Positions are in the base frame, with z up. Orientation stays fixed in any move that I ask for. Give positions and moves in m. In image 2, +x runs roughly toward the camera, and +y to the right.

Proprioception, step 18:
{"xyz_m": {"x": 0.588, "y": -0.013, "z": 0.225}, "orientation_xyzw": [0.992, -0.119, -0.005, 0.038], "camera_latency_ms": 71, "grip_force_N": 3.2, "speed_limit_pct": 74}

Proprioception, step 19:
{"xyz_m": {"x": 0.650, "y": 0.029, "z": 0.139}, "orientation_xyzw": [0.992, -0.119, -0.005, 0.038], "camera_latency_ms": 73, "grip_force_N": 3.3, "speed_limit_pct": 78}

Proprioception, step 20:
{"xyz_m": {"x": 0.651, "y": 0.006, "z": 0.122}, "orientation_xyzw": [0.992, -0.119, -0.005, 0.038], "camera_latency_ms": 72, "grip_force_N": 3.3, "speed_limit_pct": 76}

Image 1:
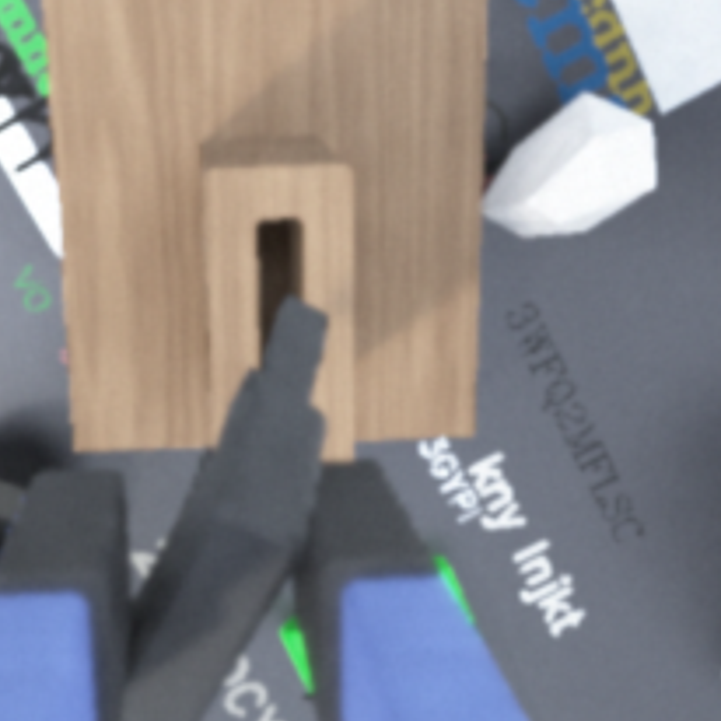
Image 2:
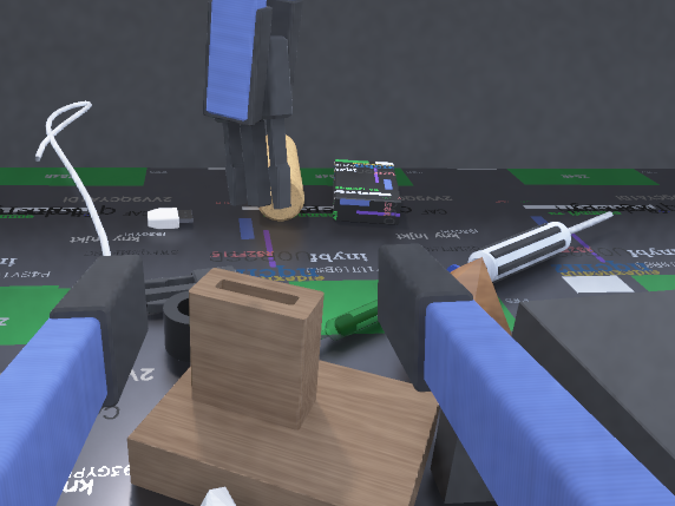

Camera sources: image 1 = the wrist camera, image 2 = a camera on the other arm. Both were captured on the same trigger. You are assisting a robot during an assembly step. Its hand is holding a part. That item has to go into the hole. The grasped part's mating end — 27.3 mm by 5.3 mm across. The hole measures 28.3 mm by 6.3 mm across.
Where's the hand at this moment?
{"x": 0.651, "y": 0.006, "z": 0.122}
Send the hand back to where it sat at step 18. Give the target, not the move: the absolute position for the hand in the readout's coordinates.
{"x": 0.588, "y": -0.013, "z": 0.225}
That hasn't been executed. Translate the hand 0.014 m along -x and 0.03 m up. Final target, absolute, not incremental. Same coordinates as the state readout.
{"x": 0.637, "y": 0.006, "z": 0.152}
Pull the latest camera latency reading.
72 ms
